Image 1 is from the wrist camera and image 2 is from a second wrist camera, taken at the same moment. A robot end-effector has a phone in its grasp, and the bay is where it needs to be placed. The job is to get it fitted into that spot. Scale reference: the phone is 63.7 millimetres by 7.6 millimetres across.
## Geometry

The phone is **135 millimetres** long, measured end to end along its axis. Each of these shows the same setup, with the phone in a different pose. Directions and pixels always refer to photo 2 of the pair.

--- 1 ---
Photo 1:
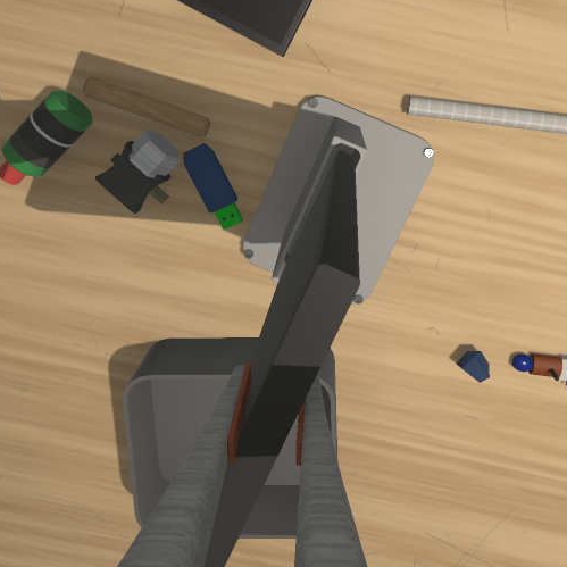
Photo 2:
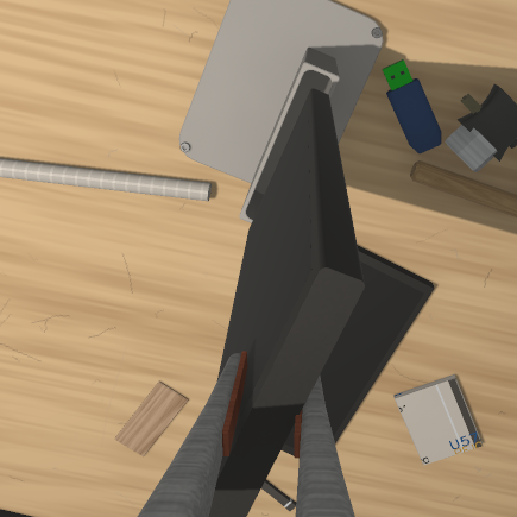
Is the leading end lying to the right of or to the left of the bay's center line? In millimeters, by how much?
1.2 mm right
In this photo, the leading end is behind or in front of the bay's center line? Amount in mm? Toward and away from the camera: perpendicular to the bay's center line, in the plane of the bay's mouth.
2.0 mm behind
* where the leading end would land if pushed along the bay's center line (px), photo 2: (289, 155)

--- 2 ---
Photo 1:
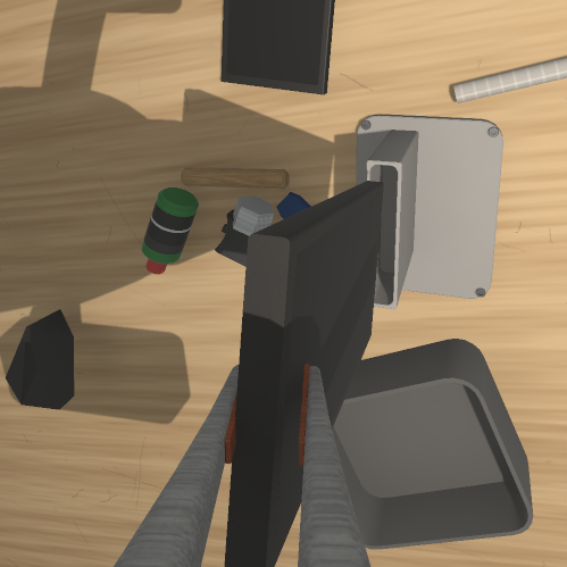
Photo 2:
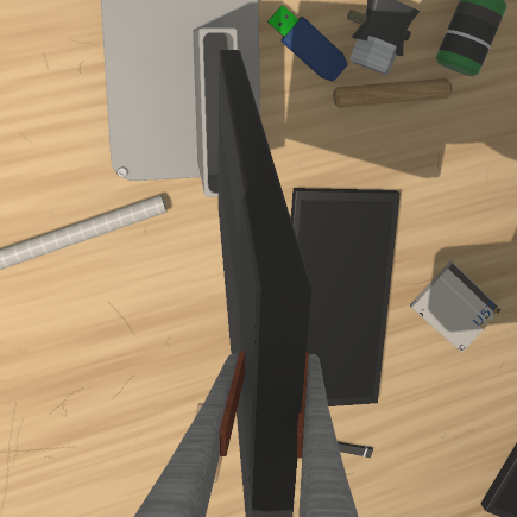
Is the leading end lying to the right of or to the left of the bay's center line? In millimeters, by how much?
0.4 mm right
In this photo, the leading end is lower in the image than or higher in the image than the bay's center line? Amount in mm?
3.0 mm lower
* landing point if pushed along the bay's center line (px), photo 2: (221, 121)

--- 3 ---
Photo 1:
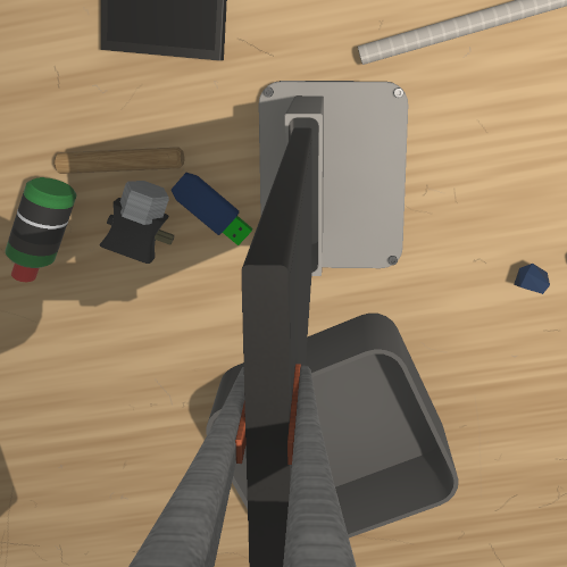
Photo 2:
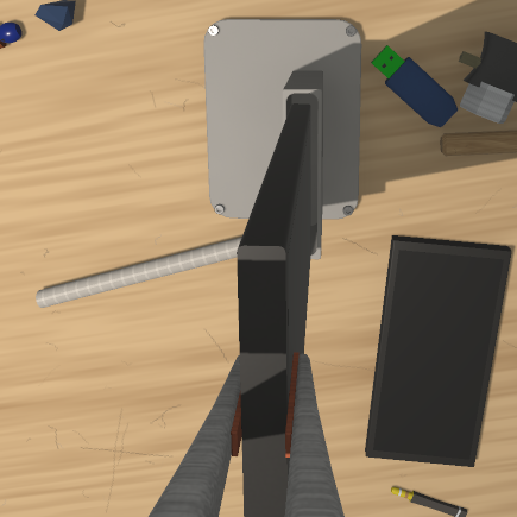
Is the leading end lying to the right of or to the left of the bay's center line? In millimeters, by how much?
0.0 mm
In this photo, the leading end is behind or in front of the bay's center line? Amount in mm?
0.0 mm
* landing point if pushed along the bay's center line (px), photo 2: (302, 177)

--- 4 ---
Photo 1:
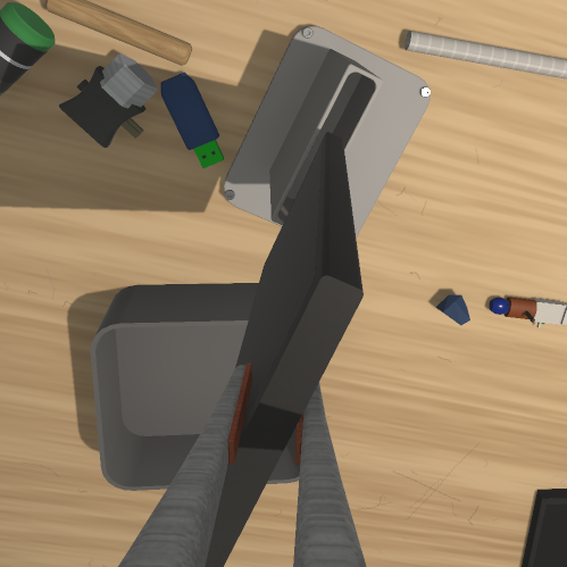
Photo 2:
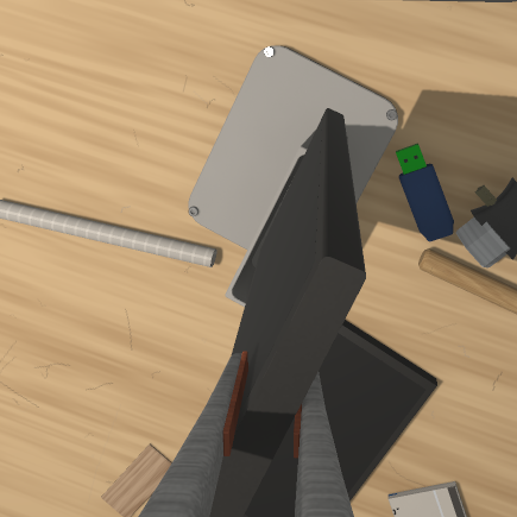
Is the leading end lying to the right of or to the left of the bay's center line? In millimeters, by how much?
10.0 mm right
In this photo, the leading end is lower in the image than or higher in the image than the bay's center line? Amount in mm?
21.0 mm higher
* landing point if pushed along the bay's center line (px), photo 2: (302, 182)
